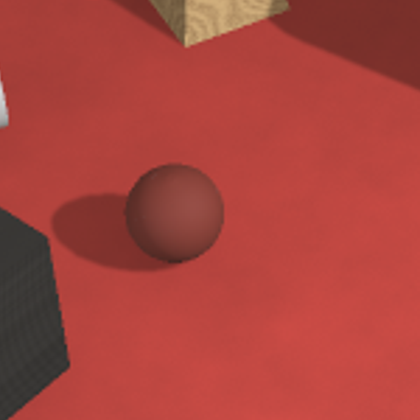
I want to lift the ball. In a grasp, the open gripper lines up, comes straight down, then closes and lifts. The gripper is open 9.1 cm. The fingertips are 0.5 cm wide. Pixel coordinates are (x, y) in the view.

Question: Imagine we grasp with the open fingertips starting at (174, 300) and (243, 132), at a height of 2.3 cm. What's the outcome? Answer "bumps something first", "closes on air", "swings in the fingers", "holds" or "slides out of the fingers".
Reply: slides out of the fingers
